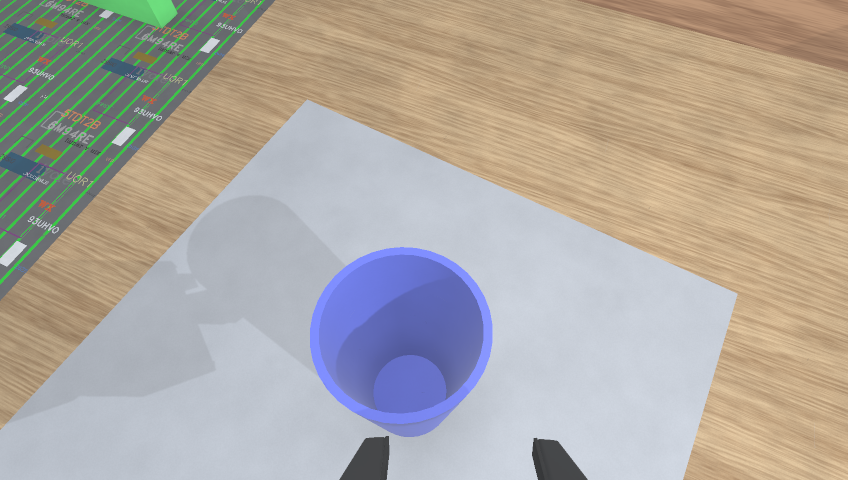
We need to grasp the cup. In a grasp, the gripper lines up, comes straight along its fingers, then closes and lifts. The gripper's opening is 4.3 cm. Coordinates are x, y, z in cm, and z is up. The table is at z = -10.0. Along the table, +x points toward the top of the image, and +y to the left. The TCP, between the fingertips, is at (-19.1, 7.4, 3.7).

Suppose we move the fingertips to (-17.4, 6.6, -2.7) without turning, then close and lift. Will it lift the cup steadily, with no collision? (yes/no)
no

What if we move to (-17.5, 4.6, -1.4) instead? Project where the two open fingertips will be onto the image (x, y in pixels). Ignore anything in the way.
(467, 417) and (573, 418)

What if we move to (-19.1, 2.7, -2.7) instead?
(513, 463) and (618, 465)
